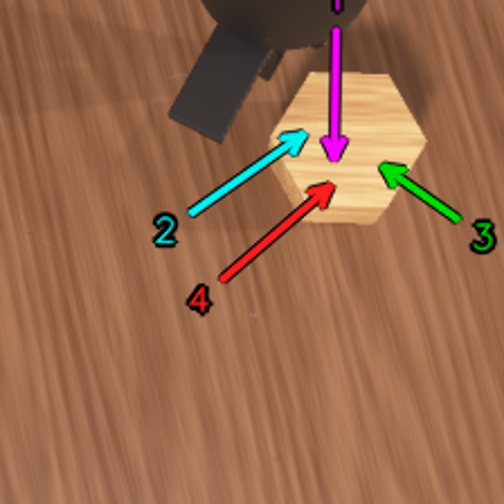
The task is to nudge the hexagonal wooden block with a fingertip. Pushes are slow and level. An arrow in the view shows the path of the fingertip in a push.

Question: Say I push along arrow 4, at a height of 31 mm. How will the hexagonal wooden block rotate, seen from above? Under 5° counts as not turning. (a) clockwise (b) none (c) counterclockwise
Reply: c
